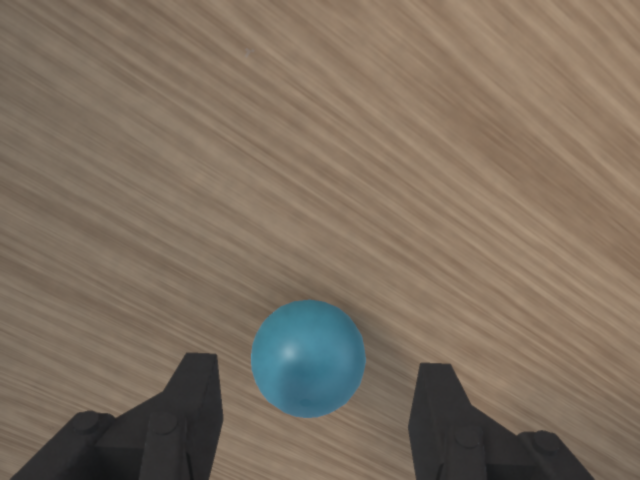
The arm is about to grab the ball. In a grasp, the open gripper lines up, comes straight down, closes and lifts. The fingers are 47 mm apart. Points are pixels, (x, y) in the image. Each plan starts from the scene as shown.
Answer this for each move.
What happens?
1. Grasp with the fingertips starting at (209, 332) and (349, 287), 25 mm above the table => It slips out as the fingers close.
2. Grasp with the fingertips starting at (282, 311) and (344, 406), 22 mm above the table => It's held firmly, and lifts cleanly.
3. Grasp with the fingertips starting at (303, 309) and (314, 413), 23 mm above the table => It's held firmly, and lifts cleanly.
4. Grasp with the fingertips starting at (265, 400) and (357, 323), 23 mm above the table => It's held firmly, and lifts cleanly.
